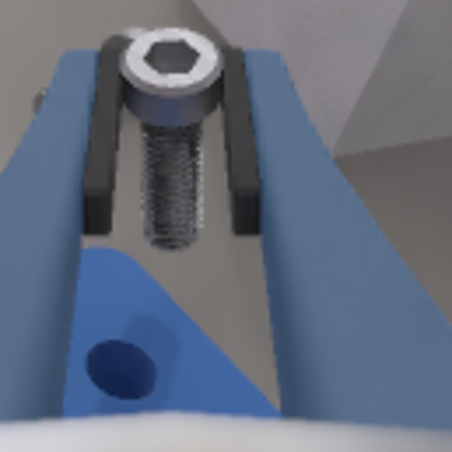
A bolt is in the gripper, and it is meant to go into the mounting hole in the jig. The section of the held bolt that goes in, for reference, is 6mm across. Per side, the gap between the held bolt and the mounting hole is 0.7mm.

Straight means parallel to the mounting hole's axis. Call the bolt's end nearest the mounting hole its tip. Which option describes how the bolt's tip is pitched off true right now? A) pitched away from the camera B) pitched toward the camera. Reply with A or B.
A

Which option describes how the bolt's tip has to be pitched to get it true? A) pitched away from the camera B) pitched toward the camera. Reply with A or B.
B

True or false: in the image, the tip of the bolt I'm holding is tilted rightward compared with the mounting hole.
True

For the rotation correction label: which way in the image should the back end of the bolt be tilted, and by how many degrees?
Right, 15°

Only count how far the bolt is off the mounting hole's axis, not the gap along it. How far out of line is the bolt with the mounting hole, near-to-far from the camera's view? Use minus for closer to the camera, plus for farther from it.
+12.8 mm

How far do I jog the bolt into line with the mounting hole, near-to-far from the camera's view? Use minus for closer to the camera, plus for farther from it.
-12.8 mm
